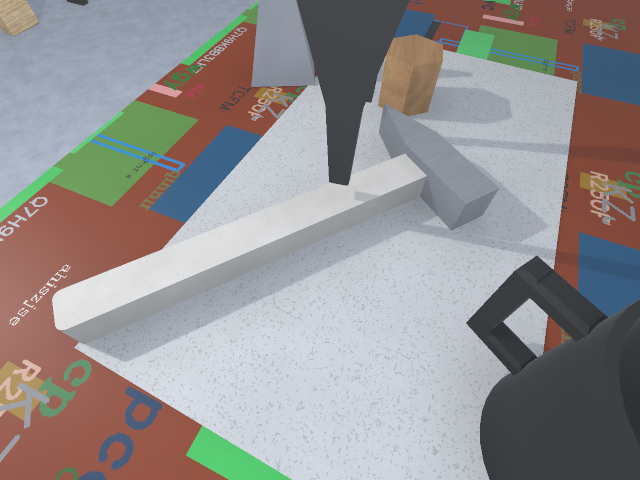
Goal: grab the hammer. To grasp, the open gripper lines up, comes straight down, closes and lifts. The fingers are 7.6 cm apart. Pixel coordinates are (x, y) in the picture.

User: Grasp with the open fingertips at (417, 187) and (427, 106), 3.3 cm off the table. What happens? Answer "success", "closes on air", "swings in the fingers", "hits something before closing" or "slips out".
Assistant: closes on air
